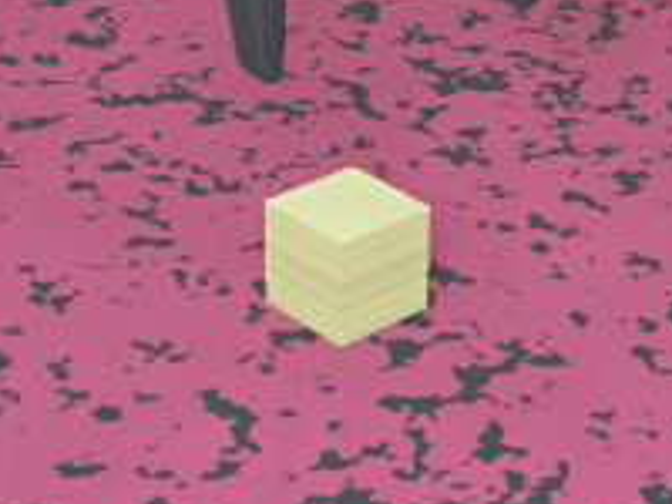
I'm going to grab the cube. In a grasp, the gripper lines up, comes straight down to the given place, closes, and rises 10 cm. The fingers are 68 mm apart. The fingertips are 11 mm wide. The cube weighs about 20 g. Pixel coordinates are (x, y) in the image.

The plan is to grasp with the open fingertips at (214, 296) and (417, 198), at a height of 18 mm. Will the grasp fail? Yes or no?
No
